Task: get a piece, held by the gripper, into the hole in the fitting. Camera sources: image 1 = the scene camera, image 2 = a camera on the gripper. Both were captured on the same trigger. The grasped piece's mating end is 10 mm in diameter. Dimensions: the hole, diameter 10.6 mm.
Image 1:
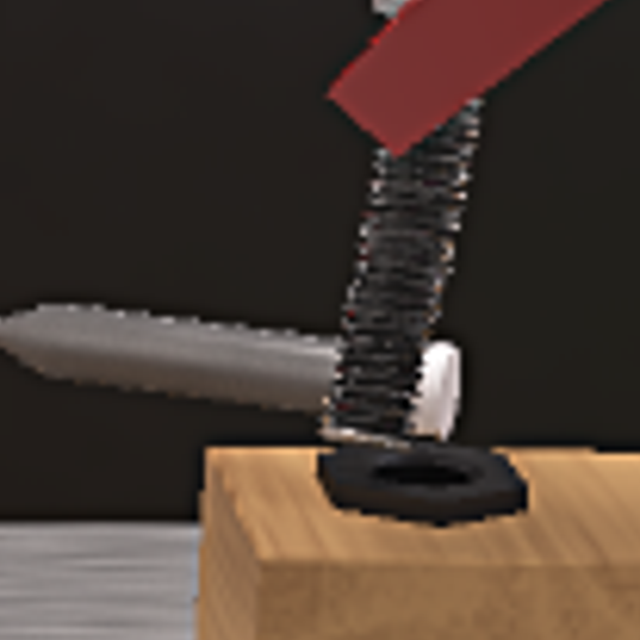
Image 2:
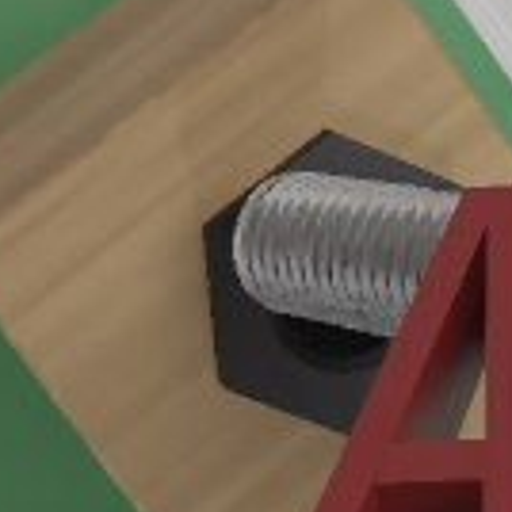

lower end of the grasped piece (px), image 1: (364, 444)
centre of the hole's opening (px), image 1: (422, 468)
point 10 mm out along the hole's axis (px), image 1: (428, 371)
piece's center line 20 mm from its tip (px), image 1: (405, 249)
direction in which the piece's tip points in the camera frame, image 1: [-0.21, 0.95, -0.23]
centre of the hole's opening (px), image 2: (349, 287)
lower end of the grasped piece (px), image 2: (287, 240)
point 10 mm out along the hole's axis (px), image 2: (384, 311)
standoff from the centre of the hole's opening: 3 mm
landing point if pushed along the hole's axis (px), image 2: (278, 234)
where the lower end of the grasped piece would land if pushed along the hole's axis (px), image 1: (362, 472)
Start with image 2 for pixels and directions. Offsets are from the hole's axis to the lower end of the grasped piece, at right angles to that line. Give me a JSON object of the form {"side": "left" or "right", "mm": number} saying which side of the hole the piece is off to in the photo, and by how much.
{"side": "left", "mm": 5}
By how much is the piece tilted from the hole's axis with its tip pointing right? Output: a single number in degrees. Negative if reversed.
-21.9
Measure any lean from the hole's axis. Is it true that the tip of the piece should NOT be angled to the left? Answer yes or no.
yes
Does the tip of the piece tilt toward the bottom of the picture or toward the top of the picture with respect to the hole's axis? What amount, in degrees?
0.9° down
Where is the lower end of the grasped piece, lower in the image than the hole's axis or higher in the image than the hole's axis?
higher
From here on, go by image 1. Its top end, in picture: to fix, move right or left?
left
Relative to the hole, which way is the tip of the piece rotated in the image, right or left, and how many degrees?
Left, 8.1 degrees
